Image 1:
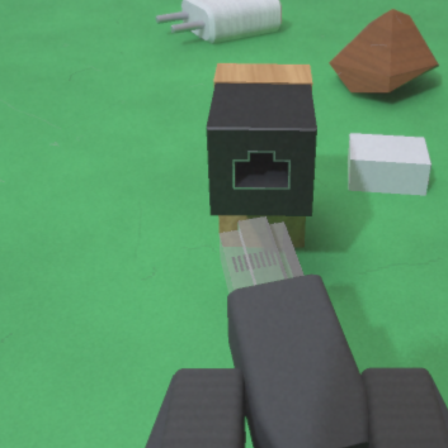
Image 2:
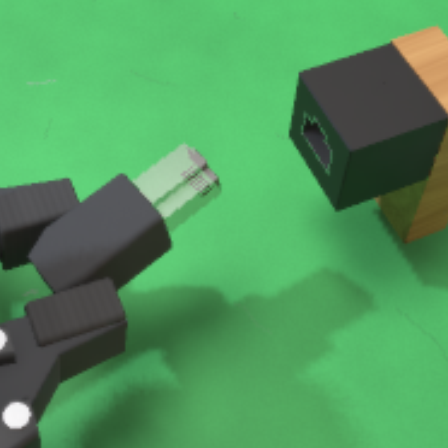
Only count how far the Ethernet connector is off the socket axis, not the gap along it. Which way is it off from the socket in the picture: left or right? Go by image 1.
Left
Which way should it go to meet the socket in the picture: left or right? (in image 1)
Right
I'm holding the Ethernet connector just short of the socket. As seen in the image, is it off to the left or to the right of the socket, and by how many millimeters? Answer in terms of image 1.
To the left, 1.5 mm
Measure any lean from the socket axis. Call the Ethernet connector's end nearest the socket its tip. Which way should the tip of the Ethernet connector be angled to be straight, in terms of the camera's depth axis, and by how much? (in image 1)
Away from the camera, 10°
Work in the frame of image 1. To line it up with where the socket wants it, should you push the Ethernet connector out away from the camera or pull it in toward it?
Push out
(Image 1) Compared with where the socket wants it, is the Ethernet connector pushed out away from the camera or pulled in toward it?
Pulled in
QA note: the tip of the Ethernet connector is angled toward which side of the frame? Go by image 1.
Left
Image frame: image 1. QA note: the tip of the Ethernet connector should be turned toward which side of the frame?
Right
